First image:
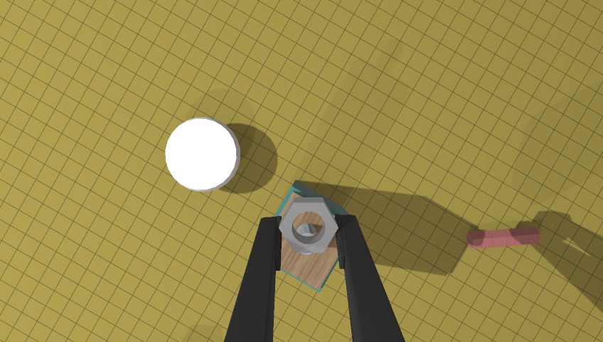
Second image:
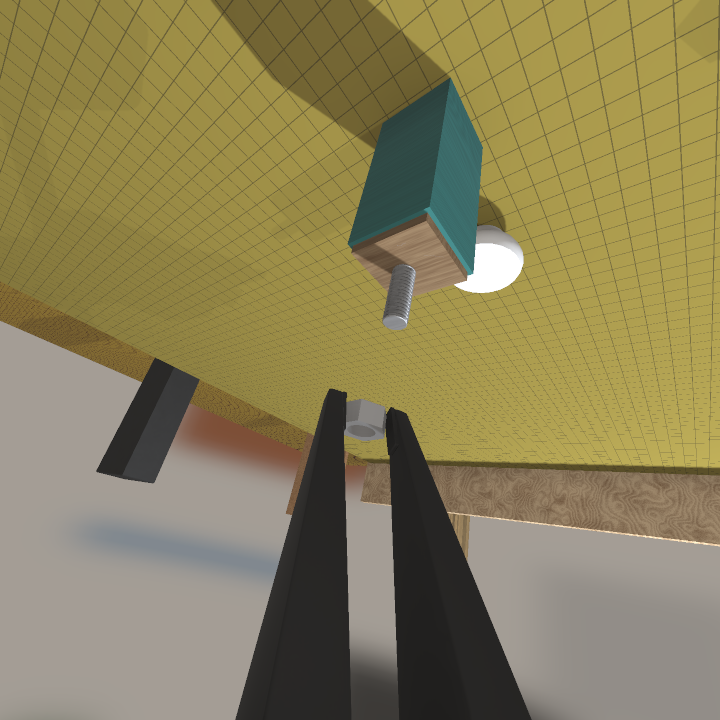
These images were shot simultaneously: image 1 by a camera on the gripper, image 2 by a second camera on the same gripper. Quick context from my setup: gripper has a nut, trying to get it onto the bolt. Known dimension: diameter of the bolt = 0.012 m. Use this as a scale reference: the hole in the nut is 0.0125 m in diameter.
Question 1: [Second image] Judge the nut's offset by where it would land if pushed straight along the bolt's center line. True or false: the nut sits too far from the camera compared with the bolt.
True
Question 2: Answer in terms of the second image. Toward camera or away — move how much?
15.5 mm toward the camera.
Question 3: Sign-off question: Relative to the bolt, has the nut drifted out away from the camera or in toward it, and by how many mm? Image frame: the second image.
Out away from the camera, 15.5 mm
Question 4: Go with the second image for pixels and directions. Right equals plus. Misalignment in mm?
-5.7 mm
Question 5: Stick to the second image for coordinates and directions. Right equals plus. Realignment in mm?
5.7 mm
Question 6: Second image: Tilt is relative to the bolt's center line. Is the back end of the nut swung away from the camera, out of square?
No
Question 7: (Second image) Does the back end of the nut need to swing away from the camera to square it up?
Yes
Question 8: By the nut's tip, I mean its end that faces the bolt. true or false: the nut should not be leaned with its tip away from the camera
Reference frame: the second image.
true
